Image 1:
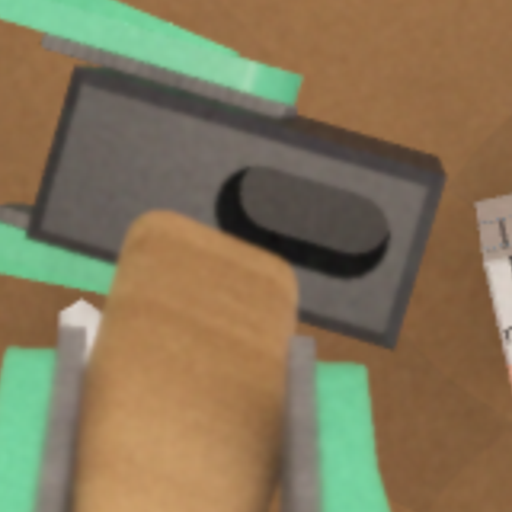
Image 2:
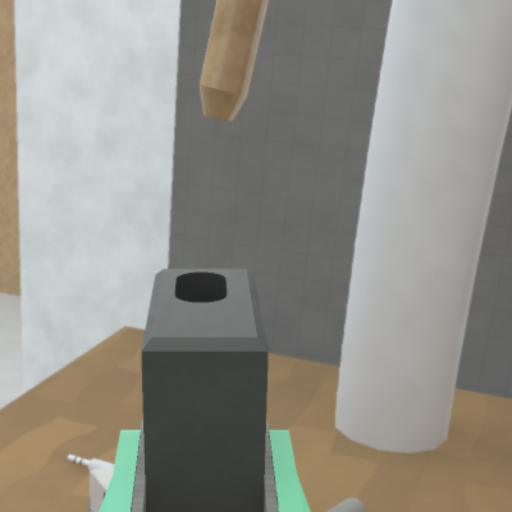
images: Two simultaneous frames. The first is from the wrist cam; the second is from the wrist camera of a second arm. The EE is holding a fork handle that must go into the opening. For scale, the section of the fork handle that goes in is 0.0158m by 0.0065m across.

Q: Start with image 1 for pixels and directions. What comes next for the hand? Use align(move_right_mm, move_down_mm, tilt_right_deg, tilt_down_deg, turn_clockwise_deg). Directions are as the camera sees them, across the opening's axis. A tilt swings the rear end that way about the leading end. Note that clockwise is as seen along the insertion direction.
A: align(6.4, -1.0, -2, -14, -8)

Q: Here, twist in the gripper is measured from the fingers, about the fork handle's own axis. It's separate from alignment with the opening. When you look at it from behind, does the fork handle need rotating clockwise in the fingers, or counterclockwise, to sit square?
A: counterclockwise

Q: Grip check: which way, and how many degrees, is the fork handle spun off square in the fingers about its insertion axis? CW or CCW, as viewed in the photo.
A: CW 21°
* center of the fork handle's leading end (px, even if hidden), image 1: (213, 253)
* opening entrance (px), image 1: (301, 222)
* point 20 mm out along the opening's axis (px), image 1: (291, 236)
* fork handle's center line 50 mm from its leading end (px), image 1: (171, 484)
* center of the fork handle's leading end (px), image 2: (218, 118)
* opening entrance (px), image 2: (201, 286)
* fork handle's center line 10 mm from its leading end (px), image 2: (232, 50)
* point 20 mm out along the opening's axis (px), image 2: (200, 170)
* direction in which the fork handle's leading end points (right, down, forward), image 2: [-0.22, 0.93, 0.30]
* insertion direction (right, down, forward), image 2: [0.00, 0.92, 0.40]
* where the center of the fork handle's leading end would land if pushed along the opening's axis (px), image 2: (217, 296)
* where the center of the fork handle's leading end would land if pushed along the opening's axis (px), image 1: (239, 231)

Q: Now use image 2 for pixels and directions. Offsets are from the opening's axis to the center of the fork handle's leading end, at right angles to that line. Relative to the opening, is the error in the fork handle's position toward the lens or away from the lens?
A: Toward the lens

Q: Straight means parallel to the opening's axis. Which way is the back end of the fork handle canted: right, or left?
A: It's canted right.
